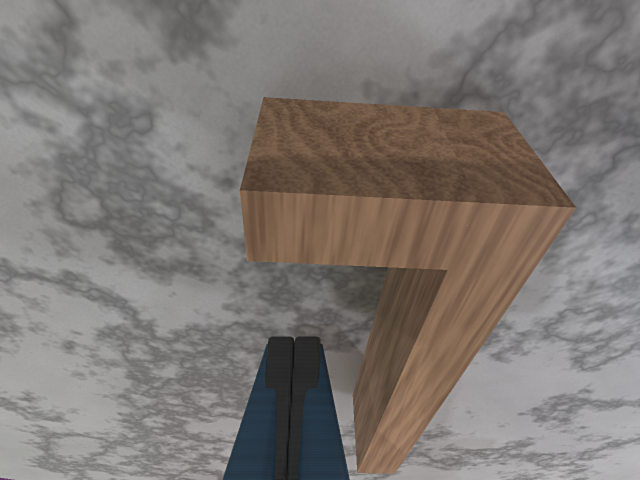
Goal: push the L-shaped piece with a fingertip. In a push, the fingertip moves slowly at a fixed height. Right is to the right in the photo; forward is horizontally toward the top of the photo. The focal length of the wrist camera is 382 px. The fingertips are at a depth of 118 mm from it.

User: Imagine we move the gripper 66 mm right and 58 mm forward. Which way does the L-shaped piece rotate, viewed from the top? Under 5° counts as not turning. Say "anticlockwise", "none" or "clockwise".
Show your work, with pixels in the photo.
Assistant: The push goes from (295, 347) to (606, 201).
In the photo, it goes mostly right.
The center of mass is at (399, 325).
The push's line passes above the center of mass.
Pushing right, above the center of mass, turns it clockwise.
Answer: clockwise
